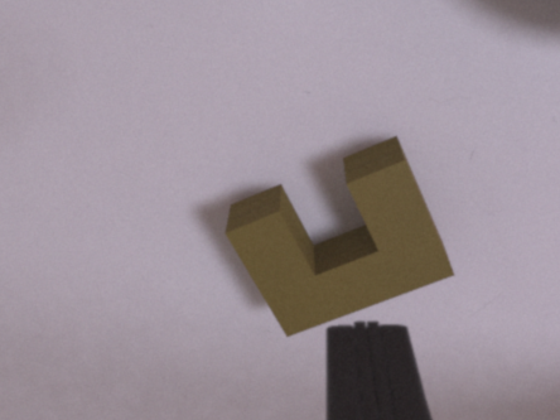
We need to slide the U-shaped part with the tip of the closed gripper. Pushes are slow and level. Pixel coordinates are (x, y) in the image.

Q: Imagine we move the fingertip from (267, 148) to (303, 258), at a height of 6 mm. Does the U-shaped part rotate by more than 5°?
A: Yes
